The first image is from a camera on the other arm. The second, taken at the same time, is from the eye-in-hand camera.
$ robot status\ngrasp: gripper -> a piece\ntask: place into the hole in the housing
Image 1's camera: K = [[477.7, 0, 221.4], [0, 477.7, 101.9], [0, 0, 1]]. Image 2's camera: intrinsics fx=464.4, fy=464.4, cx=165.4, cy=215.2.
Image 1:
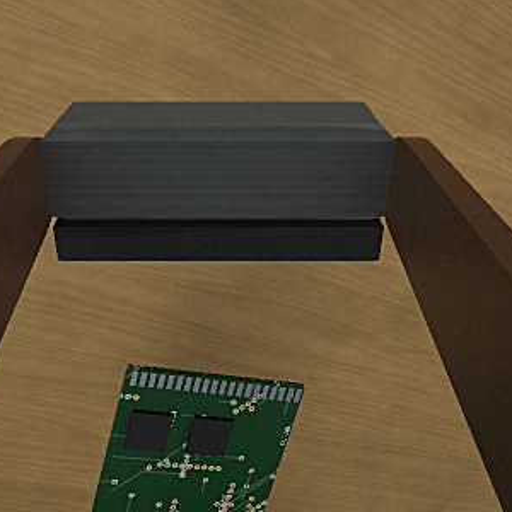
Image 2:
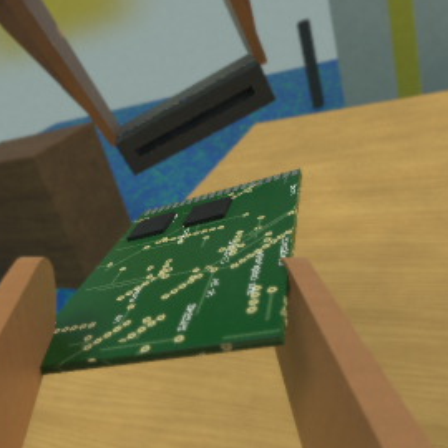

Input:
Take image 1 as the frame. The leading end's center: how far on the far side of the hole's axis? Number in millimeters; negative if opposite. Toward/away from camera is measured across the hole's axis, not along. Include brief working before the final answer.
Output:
Image 1: leading end at (218, 376), hole at (218, 237)
Image 2: leading end at (217, 194), hole at (193, 122)
Let g be the gap along the axis, d the offset away from image 1's camera, and s the offset to the right in image 1
s ≈ -0.1 mm
In image 1 it looks 29.9 mm out along the axis: 0.8 g - 0.6 d = 29.9
In image 2 it looks 18.2 mm out along the axis: 0.26 g + 0.93 d - 0.25 s = 18.2
Solving: g = 43.0 mm, d = 7.5 mm
=> 7.5
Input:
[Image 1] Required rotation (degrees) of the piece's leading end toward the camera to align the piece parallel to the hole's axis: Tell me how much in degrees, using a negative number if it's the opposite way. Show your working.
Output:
Leading end at (218, 376)
30 mm back along its center line: (187, 482)
If it were straight, that would be at (219, 464)
The difference has a component of 21.9 px toward the camera
At about 4.5 px/mm, that's 21.9 / 4.5 = 4.9 mm
Its rear end leans asin(4.9 / 30) = 9° that way, so its leading end points away from the camera
=> 9
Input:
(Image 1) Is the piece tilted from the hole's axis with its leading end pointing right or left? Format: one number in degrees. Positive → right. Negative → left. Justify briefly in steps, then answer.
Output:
Leading end at (218, 376)
30 mm back along its center line: (187, 482)
If it were straight, that would be at (219, 464)
The difference has a component of 30.6 px left
At about 4.14 px/mm, that's 30.6 / 4.14 = 7.4 mm
Its rear end leans asin(7.4 / 30) = 14° that way, so its leading end points right
=> 14
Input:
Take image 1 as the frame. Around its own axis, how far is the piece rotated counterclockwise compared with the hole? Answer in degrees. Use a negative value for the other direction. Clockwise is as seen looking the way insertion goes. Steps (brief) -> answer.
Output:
Across its leading end, its midline runs from (128, 366) to (303, 385)
Matched to the hole, that would run from (129, 358) to (305, 393)
So it's rolled about 7° clockwise
=> -7
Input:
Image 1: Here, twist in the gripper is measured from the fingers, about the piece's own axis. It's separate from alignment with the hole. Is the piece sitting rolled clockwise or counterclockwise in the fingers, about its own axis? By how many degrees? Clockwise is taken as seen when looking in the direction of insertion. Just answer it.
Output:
22° counterclockwise
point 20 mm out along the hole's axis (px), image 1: (219, 323)
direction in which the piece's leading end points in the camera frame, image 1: [0.25, -0.95, -0.19]
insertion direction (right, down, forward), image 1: [0.00, -0.93, -0.36]
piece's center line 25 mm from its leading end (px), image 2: (193, 239)
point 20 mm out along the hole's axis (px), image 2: (197, 141)
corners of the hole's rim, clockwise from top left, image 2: (135, 150), (251, 85), (255, 94), (139, 157)
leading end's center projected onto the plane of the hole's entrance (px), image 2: (203, 142)
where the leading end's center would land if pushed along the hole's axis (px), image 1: (218, 213)
